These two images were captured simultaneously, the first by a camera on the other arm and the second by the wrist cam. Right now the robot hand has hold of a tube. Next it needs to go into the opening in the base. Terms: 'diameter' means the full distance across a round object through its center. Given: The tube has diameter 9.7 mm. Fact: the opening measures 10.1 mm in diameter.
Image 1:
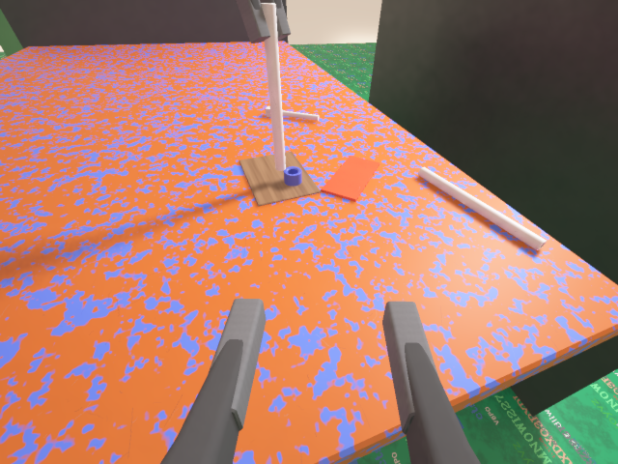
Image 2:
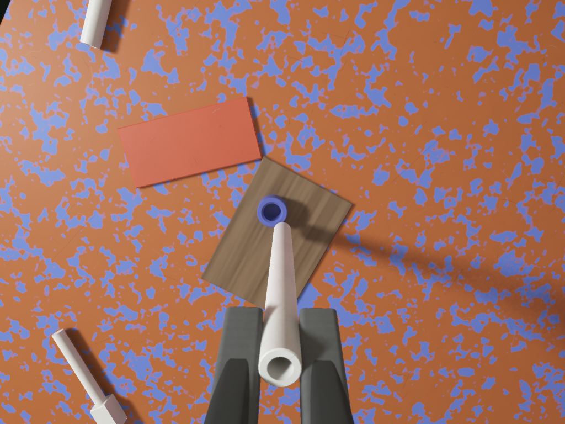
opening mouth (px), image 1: (292,170)
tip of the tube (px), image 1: (280,168)
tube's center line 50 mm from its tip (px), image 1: (276,115)
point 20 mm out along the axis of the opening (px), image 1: (291,151)
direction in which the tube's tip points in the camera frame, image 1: [-0.03, 0.75, 0.66]
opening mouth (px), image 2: (272,212)
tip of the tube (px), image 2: (282,230)
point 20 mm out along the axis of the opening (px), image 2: (270,220)
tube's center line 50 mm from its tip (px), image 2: (281,259)
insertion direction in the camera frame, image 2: [0.01, -0.20, 0.98]
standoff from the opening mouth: 1.4 mm
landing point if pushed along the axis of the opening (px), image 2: (282,229)
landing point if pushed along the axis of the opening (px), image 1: (280,169)

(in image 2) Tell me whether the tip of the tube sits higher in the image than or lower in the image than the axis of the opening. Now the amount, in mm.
lower, 10.0 mm

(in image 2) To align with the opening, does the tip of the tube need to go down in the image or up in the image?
up

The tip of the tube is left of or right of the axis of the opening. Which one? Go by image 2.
right

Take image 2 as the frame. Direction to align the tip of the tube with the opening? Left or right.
left
